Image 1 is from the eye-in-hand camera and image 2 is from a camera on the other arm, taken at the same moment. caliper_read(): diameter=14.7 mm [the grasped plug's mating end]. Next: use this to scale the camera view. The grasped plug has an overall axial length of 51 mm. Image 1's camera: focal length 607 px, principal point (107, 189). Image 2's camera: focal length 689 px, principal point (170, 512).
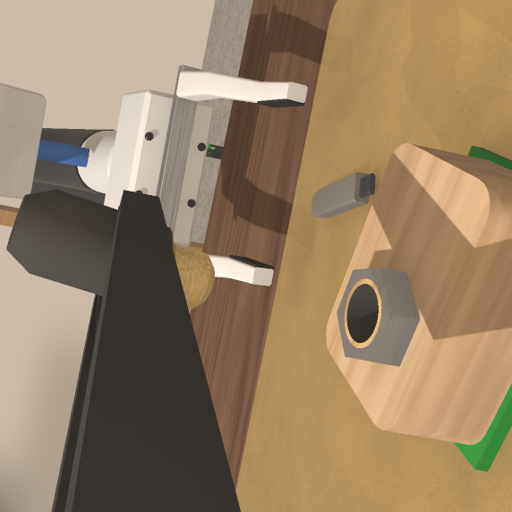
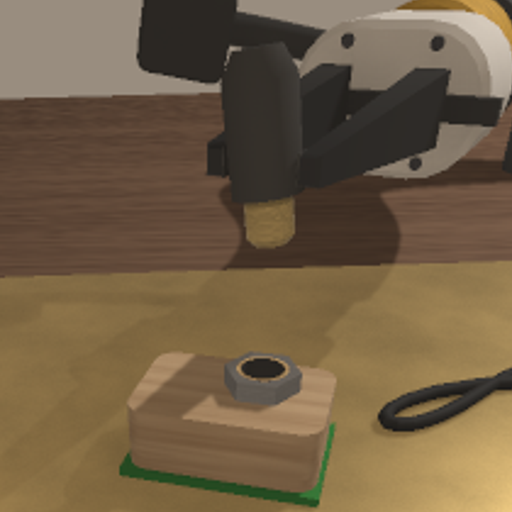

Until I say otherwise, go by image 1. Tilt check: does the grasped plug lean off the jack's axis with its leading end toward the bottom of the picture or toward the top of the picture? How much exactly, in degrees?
7 deg down

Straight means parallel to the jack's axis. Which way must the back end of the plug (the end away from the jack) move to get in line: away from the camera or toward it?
Away from the camera
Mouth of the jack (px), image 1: (362, 313)
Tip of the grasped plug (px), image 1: (205, 283)
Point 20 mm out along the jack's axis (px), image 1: (289, 299)
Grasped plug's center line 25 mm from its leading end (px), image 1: (114, 254)
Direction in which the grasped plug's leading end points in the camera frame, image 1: [0.93, 0.32, 0.17]
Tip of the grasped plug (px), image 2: (271, 243)
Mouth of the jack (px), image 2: (262, 368)
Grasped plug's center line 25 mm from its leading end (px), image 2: (264, 153)
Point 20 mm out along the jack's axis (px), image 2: (266, 313)
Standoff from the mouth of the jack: 0.0426 m
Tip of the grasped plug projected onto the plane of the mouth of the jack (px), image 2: (262, 368)
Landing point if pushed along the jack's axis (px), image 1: (362, 313)

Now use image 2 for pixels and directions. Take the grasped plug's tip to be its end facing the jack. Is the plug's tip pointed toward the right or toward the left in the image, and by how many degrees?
Toward the right, 8°

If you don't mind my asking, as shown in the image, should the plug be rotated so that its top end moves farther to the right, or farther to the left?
Its top end should move 8° farther to the right.
